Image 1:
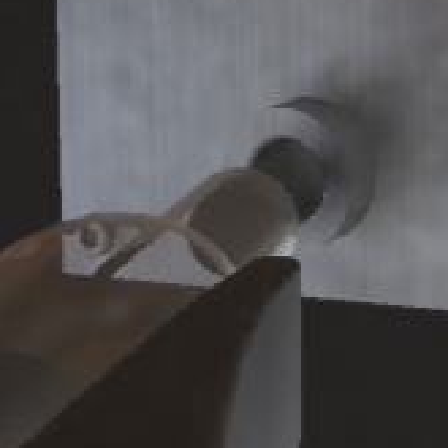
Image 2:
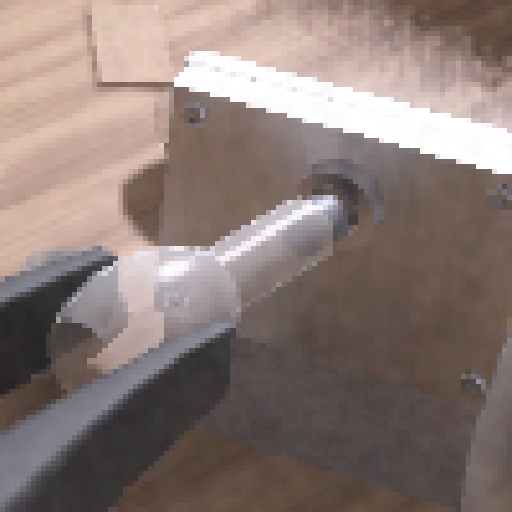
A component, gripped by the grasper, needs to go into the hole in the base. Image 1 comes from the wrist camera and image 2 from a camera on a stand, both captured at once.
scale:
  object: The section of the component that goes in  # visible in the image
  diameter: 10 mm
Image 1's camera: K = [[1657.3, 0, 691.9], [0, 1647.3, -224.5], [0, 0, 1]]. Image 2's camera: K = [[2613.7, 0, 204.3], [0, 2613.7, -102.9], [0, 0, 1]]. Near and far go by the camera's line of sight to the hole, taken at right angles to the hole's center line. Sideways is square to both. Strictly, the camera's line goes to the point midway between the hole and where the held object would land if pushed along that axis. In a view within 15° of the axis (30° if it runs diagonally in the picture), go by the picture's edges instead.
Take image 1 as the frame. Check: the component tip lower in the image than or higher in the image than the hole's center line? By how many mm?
lower, 1.6 mm
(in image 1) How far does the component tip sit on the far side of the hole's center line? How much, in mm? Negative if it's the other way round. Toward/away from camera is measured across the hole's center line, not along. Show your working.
Image 1: tip at [256, 209], hole at [284, 181]
Image 2: tip at [330, 215], hole at [332, 212]
Let g be the gap along the axis, d the offset away from image 1's camera, and s the offset downward in image 1
s ≈ 1.6 mm
In image 1 it looks 4.1 mm out along the axis: 0.58 g + 0.81 d - 0.01 s = 4.1
In image 2 it looks 0.9 mm out along the axis: 0.58 g - 0.6 d - 0.56 s = 0.9
Solving: g = 4.8 mm, d = 1.6 mm
Final answer: 1.6
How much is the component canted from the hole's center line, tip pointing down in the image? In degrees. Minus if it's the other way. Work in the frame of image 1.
-7
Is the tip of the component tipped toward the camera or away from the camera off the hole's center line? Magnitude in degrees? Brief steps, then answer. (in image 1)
If it were straight, the component would be seen about 37° from end-on
It's seen about 20° from end-on
Its tail end leans 37 - 20 = 17° toward the camera, so its tip points away from the camera
Final answer: away, 17°
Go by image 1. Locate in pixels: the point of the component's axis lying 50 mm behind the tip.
[104, 359]
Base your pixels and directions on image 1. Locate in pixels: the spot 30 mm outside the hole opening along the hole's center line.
[120, 253]
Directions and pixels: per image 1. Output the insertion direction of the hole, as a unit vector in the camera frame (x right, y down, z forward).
[0.33, -0.01, 0.94]
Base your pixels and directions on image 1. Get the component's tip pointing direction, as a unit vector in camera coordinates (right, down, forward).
[0.00, 0.00, 1.00]
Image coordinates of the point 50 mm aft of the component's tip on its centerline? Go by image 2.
[163, 315]
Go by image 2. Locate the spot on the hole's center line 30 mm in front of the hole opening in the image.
[281, 287]
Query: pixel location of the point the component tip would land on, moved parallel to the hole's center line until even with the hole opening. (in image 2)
[337, 204]
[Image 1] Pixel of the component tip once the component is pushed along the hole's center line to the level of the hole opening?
[279, 198]
